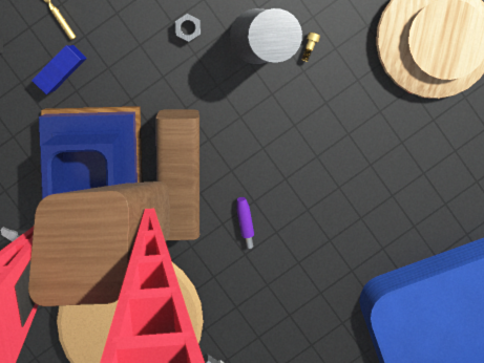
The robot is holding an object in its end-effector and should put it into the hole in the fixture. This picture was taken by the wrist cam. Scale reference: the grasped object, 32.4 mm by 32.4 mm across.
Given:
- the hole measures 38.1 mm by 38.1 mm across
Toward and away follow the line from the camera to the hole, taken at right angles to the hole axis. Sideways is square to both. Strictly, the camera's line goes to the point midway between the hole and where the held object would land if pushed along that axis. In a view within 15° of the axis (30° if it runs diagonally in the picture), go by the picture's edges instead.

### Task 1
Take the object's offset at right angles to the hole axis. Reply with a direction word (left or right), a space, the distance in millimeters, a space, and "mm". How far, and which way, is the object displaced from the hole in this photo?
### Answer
right 45.4 mm
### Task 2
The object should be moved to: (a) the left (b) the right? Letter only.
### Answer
a
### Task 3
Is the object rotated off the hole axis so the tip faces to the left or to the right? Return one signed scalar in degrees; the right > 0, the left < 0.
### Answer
14
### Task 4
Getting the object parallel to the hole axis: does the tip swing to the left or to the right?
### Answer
left
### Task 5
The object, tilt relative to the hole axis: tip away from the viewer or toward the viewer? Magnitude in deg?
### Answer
away, 17 degrees
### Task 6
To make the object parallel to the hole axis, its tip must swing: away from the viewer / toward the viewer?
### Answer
toward
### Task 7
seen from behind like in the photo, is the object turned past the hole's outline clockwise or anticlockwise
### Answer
anticlockwise
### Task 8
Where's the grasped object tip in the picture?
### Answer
(141, 212)
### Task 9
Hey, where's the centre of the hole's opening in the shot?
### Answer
(77, 179)
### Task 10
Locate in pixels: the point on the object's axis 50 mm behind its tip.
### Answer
(115, 226)
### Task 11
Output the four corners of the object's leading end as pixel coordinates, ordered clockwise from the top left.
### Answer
(115, 183), (168, 180), (170, 242), (113, 245)
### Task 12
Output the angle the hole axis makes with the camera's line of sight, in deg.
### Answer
29 degrees
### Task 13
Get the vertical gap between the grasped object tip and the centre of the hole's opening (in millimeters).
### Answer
39.8 mm
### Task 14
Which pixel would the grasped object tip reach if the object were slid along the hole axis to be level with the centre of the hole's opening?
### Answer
(150, 182)
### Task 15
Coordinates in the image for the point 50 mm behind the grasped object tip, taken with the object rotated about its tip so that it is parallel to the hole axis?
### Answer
(124, 272)
